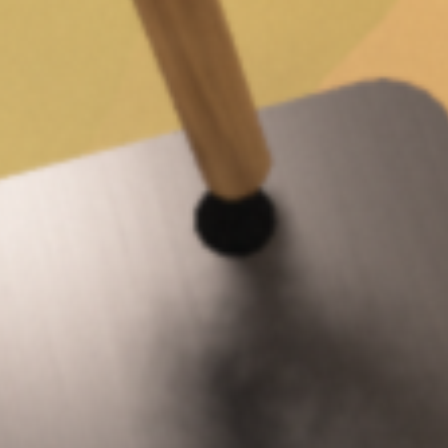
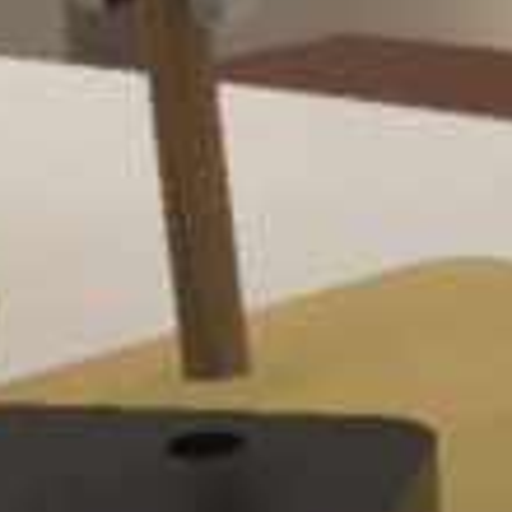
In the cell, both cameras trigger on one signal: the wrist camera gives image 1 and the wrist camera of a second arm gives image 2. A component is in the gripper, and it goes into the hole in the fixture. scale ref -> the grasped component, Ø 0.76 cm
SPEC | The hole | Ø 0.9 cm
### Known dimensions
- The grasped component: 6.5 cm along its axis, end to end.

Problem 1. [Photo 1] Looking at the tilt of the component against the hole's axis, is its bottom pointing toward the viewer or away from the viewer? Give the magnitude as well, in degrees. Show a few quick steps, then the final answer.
If it were straight, the component would be seen about 25° from end-on
It's seen about 33° from end-on
Its back end leans 33 - 25 = 8° away from the viewer, so its bottom points toward the viewer
So: 8° toward
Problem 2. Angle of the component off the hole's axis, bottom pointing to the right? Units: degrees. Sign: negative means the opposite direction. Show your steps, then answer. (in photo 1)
Bottom at (235, 165)
20 mm back along its center line: (196, 56)
If it were straight, that would be at (225, 76)
The difference has a component of 26.5 px to the left
At about 10.59 px/mm, that's 26.5 / 10.59 = 2.5 mm
Its back end leans asin(2.5 / 20) = 7° that way, so its bottom points to the right
So: 7
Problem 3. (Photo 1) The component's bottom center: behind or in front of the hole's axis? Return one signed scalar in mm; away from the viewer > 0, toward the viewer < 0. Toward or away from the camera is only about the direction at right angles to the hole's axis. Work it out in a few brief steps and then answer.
Photo 1: bottom at (235, 165), hole at (235, 219)
Photo 2: bottom at (217, 376), hole at (204, 444)
Let g be the gap along the axis, d the offset away from photo 1's camera, and s the offset to the right in photo 1
s ≈ 0.7 mm
In photo 1 it looks 5.4 mm out along the axis: 0.39 g + 0.92 d = 5.4
In photo 2 it looks 7.4 mm out along the axis: 0.94 g + 0.29 d - 0.17 s = 7.4
Solving: g = 7.1 mm, d = 2.9 mm
So: 2.9
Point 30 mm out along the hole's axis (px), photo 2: (184, 181)
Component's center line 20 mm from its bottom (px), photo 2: (196, 197)
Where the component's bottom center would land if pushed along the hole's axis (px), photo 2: (222, 436)
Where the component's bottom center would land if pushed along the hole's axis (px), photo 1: (238, 192)
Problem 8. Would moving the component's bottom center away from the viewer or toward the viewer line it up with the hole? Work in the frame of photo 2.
Toward
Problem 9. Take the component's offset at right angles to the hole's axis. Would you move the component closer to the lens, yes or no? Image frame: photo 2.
Yes
